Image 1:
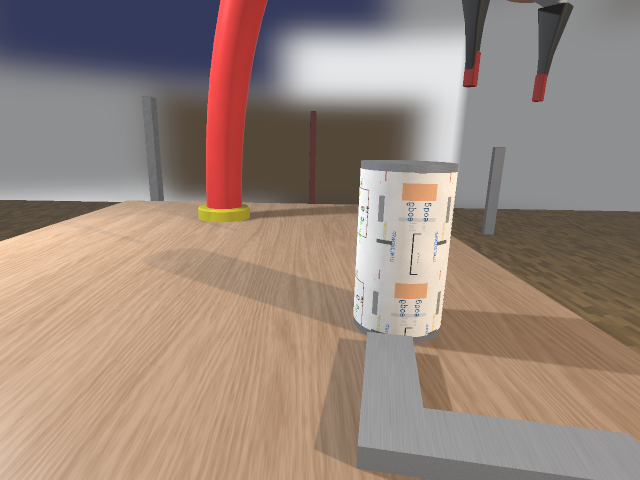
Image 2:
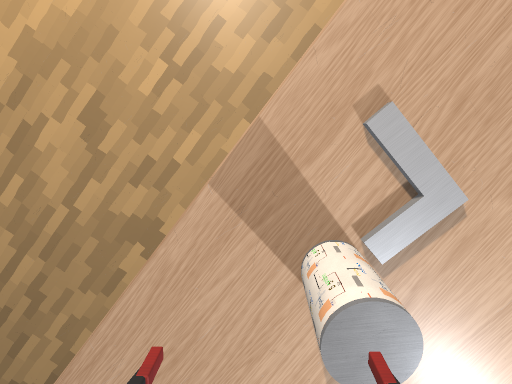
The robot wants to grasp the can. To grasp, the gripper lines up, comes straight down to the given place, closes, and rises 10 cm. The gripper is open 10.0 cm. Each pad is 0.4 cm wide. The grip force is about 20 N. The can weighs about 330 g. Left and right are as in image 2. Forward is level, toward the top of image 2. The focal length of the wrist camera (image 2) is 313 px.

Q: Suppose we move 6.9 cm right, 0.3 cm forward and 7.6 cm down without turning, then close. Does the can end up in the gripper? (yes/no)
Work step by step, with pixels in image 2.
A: Open fingertips: [291, 280] and [431, 282]
Their height above the table: 9.4 cm
Way in: clear.
The fingers overlap it by 2.8 cm from their tips.
They meet a corner or a slope.
That's too steep for friction to hold.
Answer: no

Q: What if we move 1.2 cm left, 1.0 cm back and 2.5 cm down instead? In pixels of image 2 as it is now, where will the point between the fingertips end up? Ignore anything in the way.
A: [243, 339]

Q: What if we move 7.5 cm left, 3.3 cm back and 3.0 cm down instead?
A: [141, 367]

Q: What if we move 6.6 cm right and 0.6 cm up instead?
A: [407, 366]
